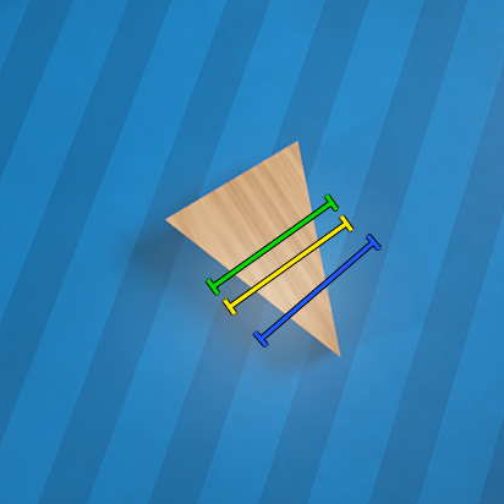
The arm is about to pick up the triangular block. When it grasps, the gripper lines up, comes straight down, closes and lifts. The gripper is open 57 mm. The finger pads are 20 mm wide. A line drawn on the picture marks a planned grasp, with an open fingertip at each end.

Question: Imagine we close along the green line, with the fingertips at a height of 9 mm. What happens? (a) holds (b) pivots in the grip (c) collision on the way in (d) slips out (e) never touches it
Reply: a
